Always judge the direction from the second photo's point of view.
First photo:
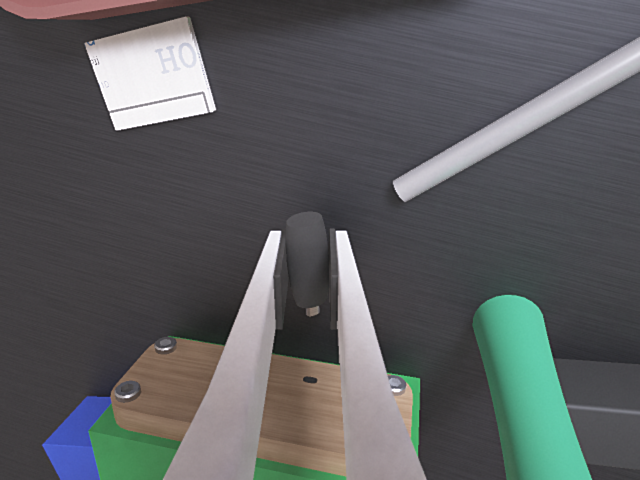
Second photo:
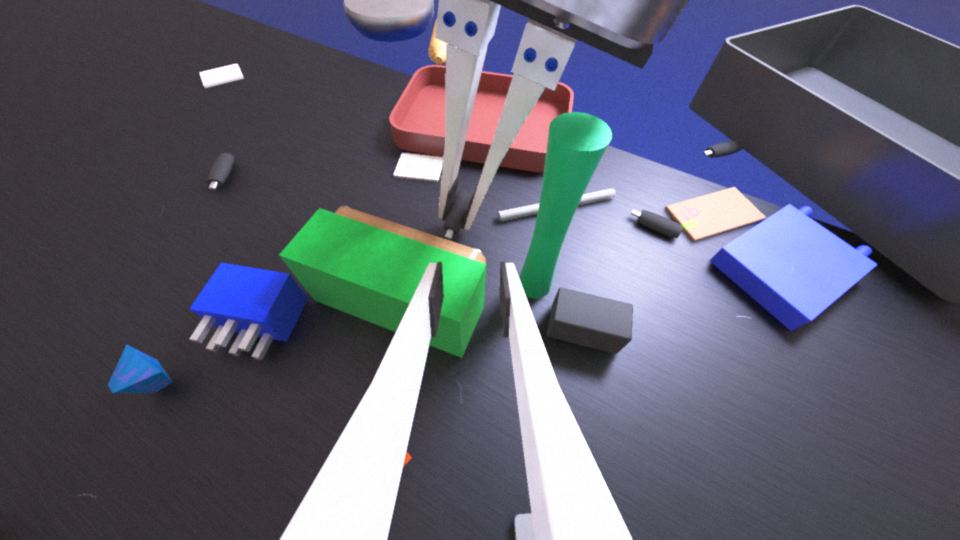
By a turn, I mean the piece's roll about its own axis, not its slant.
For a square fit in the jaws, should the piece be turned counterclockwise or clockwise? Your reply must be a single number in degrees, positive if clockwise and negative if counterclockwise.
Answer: -23
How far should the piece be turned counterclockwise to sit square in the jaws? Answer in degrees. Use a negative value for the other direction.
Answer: 23
